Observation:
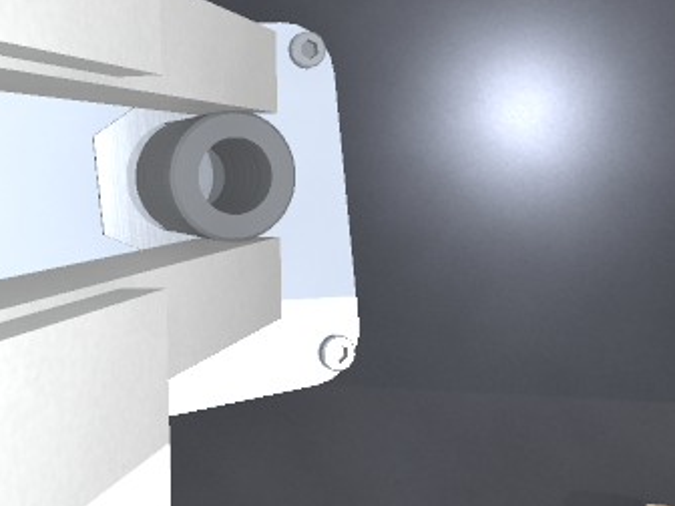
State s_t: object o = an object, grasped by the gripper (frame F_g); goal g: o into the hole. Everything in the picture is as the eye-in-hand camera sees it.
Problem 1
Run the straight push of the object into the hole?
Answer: Yes. It's lined up and straight, so push it straight in.
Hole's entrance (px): (181, 176)
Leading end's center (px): (192, 176)
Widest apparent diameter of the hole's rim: 112 px
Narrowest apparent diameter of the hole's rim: 108 px
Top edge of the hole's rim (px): (182, 120)
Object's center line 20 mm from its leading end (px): (230, 175)
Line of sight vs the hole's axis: 15°
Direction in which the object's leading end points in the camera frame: [-0.39, 0.01, 0.92]
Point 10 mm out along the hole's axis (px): (197, 176)
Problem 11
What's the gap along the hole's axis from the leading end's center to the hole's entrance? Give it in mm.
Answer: Unclear from nearly end-on: roughly 0 to 13 mm. A side view would help.
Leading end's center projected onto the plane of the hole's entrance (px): (181, 176)
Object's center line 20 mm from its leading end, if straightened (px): (228, 176)
